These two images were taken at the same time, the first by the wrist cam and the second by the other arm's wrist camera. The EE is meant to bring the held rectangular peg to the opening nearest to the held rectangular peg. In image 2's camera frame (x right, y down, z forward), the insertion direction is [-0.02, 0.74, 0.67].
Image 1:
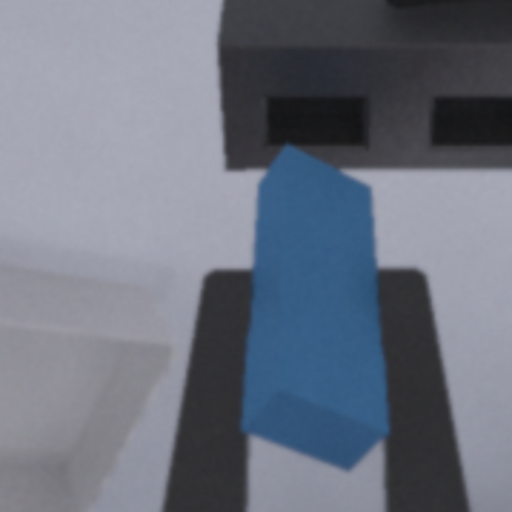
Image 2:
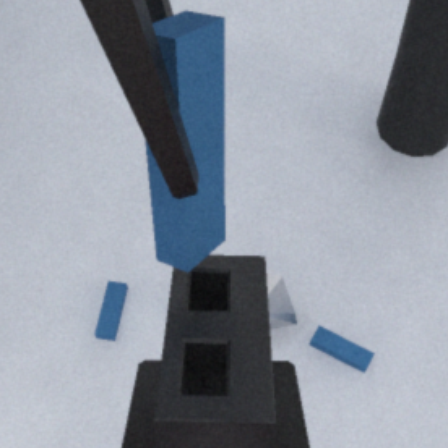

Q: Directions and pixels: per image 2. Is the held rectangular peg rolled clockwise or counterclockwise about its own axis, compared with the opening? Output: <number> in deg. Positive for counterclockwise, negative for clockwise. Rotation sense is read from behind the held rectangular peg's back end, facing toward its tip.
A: -32
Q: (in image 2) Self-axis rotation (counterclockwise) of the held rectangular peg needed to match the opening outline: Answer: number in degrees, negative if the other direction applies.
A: 32
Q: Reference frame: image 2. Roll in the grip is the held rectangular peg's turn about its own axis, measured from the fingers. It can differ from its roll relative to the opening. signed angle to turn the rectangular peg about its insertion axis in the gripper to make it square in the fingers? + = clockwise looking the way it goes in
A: -32°
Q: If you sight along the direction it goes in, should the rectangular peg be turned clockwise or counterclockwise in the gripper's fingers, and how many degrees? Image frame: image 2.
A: Counterclockwise, 32 degrees
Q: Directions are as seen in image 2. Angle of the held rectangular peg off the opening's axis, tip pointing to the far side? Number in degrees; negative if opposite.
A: 0
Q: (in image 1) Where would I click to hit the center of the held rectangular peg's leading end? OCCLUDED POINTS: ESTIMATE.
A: [314, 185]
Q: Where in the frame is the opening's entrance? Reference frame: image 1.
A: [315, 124]
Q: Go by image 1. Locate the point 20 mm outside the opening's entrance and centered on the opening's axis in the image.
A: [316, 211]
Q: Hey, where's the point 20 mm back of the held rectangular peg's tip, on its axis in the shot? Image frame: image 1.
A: [315, 285]
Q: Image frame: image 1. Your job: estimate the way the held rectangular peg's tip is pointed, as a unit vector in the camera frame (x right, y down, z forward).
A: [-0.03, -0.63, 0.78]
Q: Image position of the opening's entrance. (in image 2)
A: [208, 288]
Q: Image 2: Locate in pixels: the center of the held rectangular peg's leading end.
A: [191, 250]
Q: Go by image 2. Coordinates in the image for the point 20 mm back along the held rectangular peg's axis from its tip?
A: [187, 158]
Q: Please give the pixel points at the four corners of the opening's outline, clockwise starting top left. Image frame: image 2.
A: [191, 269], [227, 270], [227, 309], [187, 308]
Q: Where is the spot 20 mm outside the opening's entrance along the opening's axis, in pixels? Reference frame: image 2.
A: [208, 206]
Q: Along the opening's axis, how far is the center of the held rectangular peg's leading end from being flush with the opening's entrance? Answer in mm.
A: 10 mm
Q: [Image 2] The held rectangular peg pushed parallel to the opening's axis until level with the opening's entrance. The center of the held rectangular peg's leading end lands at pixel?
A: [192, 288]
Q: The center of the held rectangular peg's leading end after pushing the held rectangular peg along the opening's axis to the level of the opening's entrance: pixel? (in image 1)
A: [314, 145]
